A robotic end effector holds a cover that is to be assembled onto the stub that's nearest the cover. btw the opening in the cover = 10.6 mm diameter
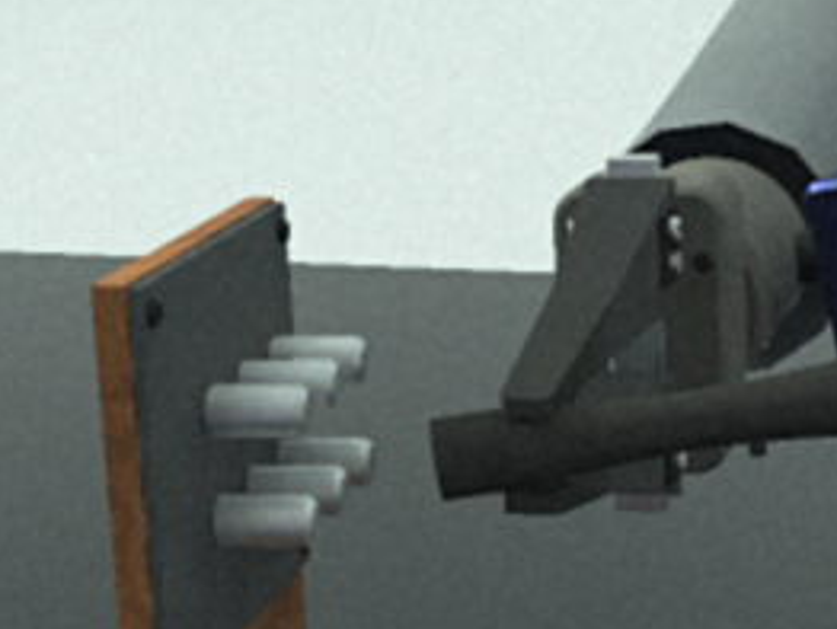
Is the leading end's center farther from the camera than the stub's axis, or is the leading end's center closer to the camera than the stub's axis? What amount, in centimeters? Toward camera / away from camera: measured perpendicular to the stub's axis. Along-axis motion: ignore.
Unclear from this view: probably between 0.10 cm closer and 1.00 cm farther. I'd look again from closer, or from another side.
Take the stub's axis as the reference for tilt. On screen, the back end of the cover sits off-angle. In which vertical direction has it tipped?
Up
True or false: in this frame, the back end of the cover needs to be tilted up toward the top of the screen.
False
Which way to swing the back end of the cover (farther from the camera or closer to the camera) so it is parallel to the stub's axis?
closer
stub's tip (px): [372, 462]
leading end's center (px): [436, 460]
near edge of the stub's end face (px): [368, 462]
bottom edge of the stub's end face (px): [372, 479]
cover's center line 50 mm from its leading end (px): [685, 422]
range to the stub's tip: 55.1 cm
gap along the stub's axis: 1.28 cm
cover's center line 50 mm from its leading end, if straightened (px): [687, 461]
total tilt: 13°
